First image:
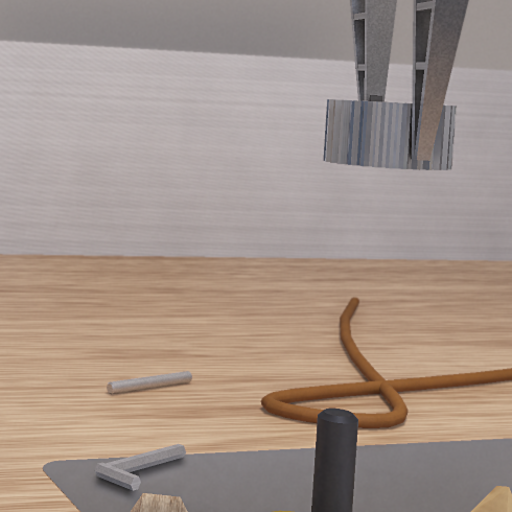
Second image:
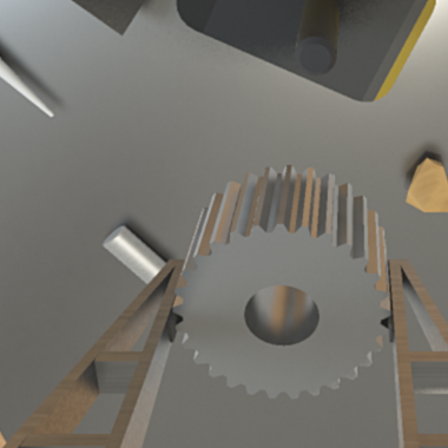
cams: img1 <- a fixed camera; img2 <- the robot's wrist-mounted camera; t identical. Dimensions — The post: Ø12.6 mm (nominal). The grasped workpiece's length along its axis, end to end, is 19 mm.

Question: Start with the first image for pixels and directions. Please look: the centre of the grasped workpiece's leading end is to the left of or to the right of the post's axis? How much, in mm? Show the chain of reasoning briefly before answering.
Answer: Leading end at (386, 164), post at (338, 412)
Gap along the axis ≈ 79.3 mm
Pushed straight on, it lands at (369, 414)
Its miss has a component of 31.3 px right
Scale that way ≈ 3.31 px/mm
Offset = 31.3 / 3.31 = 9.5 mm
So: 9.5 mm right
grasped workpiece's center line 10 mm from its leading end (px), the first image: (388, 132)
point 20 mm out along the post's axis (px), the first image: (342, 349)
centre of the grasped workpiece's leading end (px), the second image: (290, 249)
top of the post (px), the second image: (315, 58)
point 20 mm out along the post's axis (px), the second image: (311, 86)
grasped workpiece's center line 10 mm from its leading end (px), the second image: (286, 281)
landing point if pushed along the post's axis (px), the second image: (310, 88)
